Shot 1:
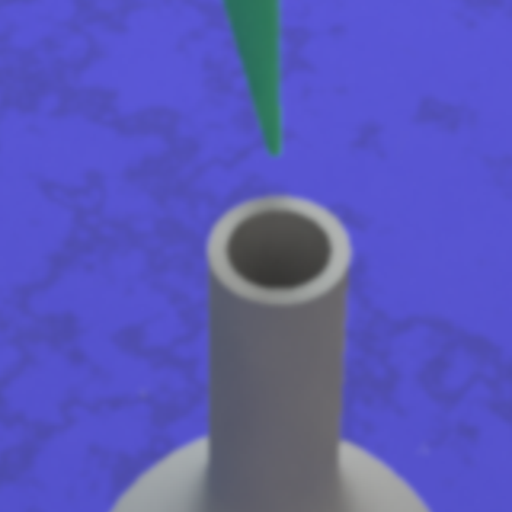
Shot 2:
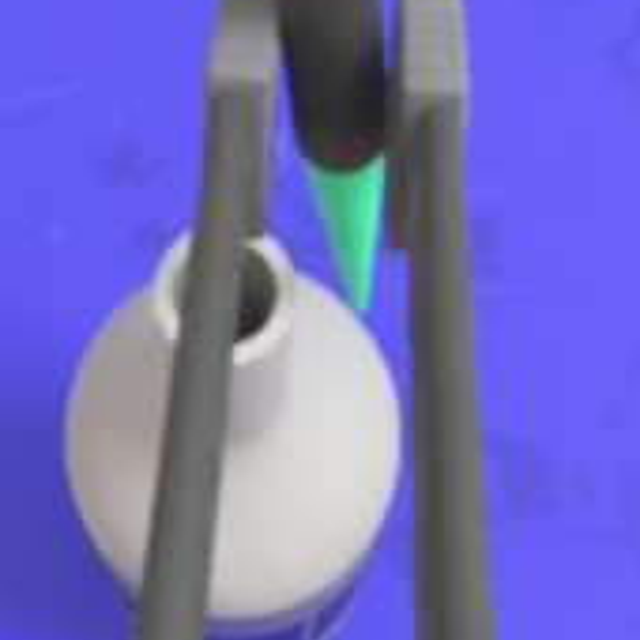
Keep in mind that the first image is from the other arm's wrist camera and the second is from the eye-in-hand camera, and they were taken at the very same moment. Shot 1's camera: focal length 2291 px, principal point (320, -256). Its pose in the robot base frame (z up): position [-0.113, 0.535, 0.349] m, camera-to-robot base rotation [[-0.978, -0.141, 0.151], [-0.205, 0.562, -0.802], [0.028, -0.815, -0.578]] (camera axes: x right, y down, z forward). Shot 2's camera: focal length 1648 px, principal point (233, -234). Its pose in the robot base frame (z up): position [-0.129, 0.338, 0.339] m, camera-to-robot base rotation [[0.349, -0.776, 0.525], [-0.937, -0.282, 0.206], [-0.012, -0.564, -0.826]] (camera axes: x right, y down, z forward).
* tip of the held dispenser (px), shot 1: (274, 151)
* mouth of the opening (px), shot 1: (279, 249)
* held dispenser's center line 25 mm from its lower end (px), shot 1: (252, 9)
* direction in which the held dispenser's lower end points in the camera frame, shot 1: [0.08, 0.75, 0.66]
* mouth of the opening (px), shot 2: (225, 291)
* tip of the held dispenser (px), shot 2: (358, 303)
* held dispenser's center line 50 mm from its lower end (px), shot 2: (335, 69)
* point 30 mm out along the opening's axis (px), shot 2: (220, 199)
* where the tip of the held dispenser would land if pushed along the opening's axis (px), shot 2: (358, 304)
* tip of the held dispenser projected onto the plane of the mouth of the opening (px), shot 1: (274, 152)
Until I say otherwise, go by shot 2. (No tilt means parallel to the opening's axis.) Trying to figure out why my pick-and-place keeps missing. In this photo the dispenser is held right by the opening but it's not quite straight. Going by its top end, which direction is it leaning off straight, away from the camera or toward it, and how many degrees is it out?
Away from the camera, 7°
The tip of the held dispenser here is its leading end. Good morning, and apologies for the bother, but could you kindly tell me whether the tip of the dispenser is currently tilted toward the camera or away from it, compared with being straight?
Toward
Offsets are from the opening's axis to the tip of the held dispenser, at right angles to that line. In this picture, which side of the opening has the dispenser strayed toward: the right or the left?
It has strayed toward the right.
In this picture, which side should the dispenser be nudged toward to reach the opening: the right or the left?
It should be nudged toward the left.
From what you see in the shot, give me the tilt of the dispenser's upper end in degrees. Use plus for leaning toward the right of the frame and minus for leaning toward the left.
-6°
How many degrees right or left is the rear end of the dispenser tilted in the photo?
6° left.
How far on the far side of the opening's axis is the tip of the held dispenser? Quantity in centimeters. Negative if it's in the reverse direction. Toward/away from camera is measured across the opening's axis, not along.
-0.03
